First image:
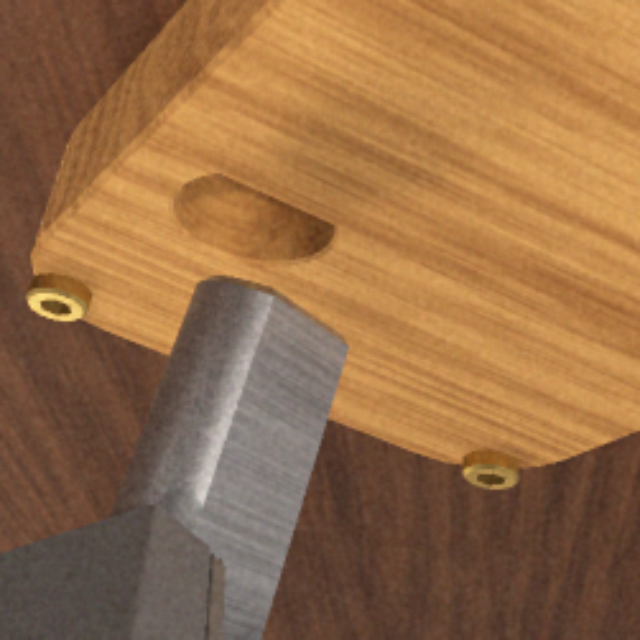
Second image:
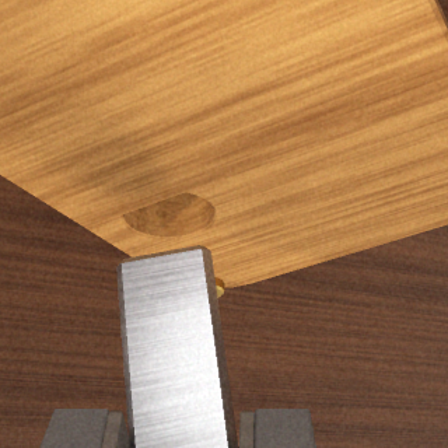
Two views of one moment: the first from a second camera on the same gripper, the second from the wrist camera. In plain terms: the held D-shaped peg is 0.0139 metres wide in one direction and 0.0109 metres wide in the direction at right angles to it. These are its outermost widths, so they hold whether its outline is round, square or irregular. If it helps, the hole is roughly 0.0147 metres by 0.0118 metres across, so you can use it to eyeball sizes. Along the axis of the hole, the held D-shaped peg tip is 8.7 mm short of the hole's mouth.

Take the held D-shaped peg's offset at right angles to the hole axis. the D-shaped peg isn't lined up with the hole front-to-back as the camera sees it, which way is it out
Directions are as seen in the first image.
forward, toward the camera
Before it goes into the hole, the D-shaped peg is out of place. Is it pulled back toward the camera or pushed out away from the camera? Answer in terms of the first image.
Pulled back
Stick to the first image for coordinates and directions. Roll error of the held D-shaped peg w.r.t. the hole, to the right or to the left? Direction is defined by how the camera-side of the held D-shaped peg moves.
right
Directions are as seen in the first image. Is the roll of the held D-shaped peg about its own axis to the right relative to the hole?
yes
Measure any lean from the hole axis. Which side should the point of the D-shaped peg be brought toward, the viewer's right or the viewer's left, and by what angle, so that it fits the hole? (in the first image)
The viewer's left, 9.7°
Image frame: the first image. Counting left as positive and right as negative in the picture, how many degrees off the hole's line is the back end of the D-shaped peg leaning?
9.7°
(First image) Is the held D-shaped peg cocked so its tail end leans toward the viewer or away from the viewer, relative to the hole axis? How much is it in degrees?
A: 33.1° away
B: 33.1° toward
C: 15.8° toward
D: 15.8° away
D
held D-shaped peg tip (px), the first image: (278, 306)
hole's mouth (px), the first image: (253, 222)
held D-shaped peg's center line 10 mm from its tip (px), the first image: (235, 431)
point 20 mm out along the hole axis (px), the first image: (210, 451)
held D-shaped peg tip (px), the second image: (164, 255)
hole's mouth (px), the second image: (169, 216)
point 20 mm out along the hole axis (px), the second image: (164, 345)
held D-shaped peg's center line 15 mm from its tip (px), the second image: (175, 367)
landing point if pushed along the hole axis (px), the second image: (166, 203)
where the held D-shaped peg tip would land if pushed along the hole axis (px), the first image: (292, 213)
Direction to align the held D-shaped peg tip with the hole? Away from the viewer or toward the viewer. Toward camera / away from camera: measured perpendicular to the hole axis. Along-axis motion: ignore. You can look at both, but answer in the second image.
away
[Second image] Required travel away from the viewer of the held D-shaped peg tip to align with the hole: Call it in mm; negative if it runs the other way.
4
